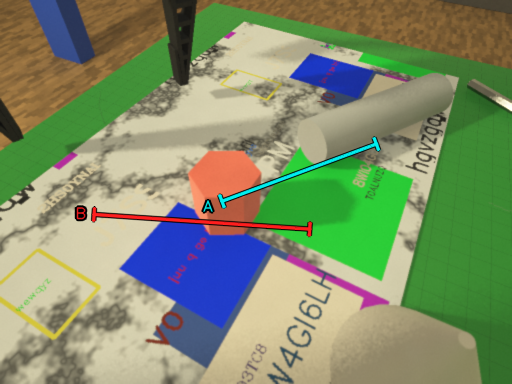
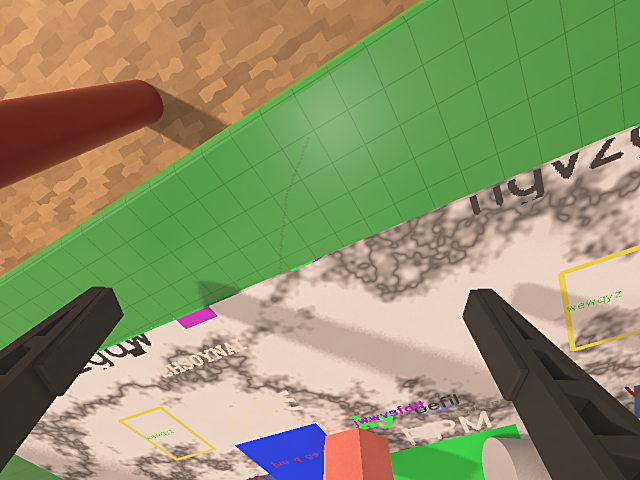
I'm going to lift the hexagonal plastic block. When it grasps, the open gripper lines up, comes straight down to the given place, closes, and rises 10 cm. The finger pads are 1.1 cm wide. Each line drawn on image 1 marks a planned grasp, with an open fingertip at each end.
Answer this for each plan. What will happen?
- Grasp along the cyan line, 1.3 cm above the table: A finger hits the hexagonal plastic block on the way in.
